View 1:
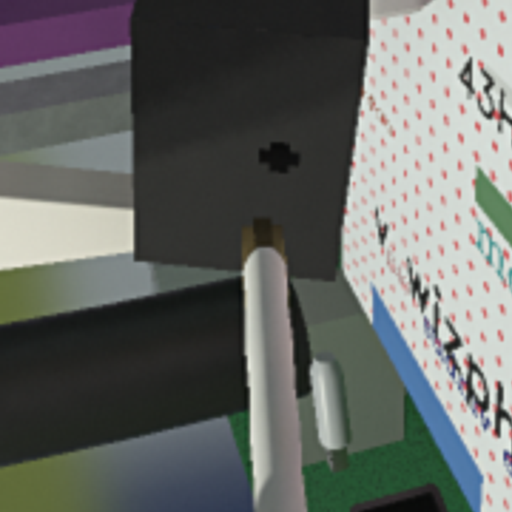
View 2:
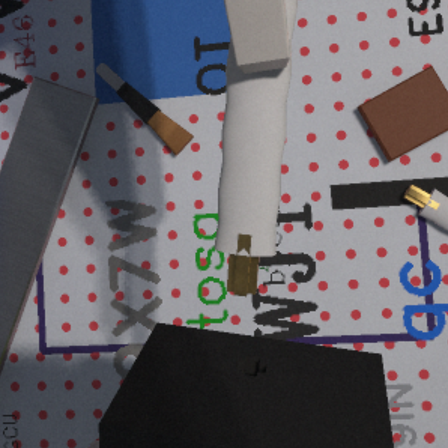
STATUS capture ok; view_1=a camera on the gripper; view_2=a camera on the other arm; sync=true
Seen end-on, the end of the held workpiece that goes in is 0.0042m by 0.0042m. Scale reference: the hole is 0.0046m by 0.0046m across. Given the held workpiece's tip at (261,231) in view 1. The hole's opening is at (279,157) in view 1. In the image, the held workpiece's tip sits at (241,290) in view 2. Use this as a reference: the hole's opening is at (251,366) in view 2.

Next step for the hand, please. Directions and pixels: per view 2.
Swing the held workpiece's back end 7° toward the viewer, pivoting on its tip. Twist it 3° clockwise, as seen from its back end. Move the held workpiece 2.0 mm to the right and 0.9 mm away from the viewer. Then slide it straight in.
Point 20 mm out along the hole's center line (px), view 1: (267,297)
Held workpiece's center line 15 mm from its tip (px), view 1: (270,356)
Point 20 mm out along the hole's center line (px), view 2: (257,245)
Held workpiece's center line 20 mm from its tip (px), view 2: (252,153)
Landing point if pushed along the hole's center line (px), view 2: (238,368)
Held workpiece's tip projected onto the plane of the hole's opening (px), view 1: (270,144)

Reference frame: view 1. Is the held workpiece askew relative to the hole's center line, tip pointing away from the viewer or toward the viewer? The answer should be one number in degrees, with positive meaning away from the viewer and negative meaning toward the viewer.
-1
